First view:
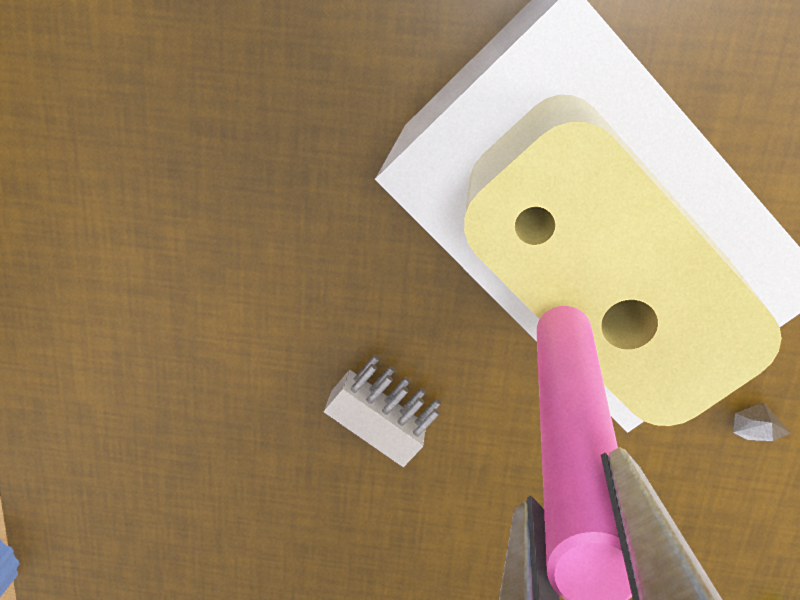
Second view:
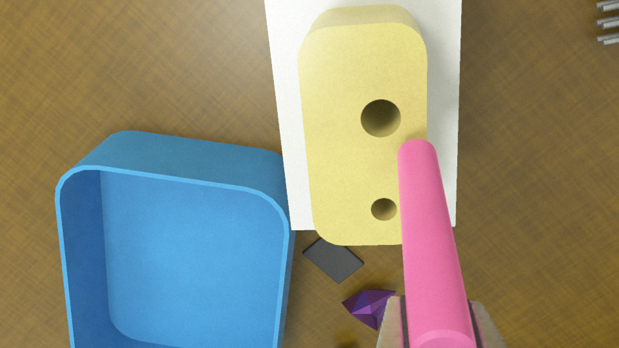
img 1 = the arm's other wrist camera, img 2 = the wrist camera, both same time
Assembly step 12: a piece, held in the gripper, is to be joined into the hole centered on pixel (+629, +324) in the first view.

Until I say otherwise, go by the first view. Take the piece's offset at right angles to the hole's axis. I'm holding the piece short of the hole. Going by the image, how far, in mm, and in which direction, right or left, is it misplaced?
14.7 mm, left
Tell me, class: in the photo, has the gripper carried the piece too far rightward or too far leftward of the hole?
It has carried it too far leftward.
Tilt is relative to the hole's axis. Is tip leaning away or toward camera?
away
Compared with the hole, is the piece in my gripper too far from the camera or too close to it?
It's too close to the camera.
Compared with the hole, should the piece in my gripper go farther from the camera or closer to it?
It should go farther from the camera.
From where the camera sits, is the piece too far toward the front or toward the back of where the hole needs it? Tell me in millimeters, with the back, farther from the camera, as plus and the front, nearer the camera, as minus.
-5.3 mm
